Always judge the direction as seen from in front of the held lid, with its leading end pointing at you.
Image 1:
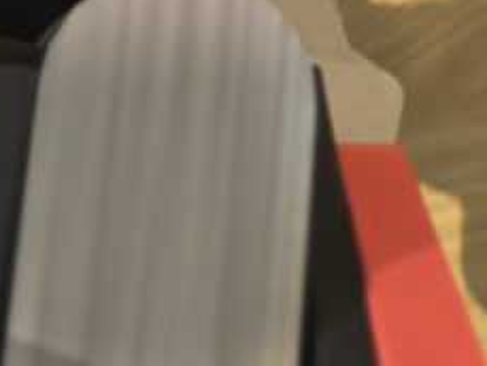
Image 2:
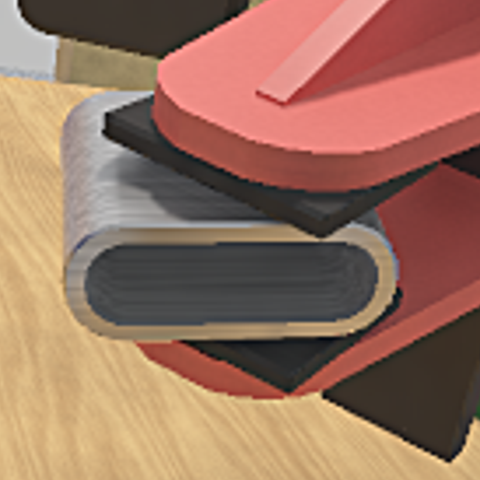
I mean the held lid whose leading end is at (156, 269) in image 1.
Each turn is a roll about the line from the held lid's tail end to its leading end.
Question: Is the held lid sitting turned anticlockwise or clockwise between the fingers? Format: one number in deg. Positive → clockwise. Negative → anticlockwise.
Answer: -6
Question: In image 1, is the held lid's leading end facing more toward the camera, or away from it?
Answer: away
